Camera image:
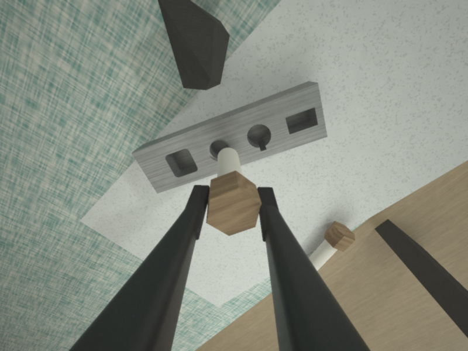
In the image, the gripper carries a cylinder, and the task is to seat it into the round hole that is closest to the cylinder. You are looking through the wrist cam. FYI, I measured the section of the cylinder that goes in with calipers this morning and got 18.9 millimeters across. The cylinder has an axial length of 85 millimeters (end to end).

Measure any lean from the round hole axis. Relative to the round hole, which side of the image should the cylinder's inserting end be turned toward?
Right
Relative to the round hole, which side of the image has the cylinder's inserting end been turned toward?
Left
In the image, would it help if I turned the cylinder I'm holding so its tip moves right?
Yes
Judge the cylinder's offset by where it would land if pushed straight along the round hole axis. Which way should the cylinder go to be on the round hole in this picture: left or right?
left
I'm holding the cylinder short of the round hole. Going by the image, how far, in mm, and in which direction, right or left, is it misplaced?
9.4 mm, right
